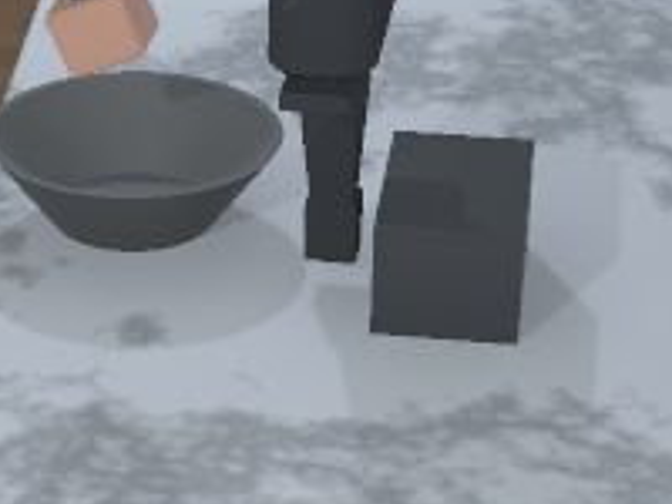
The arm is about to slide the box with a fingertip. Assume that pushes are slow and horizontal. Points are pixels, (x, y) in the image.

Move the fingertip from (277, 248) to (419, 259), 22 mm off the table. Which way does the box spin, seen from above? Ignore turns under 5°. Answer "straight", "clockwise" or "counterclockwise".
counterclockwise
